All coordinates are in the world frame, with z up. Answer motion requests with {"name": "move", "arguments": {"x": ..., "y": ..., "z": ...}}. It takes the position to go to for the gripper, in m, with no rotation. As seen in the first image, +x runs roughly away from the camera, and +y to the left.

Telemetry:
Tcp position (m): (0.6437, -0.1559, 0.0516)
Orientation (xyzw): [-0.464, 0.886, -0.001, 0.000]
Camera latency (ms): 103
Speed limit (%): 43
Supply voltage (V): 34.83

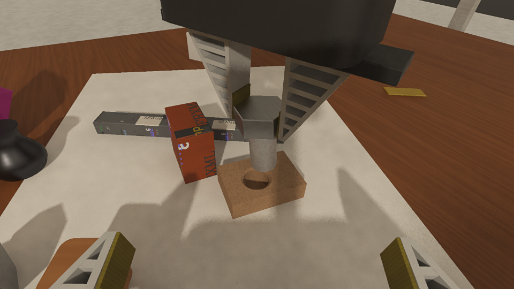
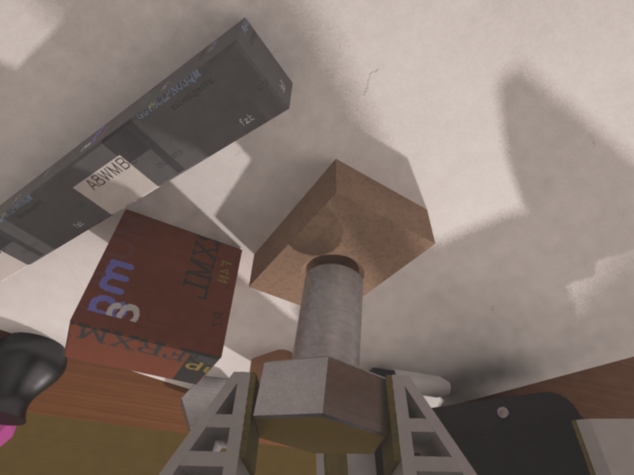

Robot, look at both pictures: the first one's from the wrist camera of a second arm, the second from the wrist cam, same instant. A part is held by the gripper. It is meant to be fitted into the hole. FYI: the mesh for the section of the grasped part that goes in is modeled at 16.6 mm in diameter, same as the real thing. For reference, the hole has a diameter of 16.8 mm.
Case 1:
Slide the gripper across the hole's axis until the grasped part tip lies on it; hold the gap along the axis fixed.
{"name": "move", "arguments": {"x": 0.6379, "y": -0.1515, "z": 0.0516}}
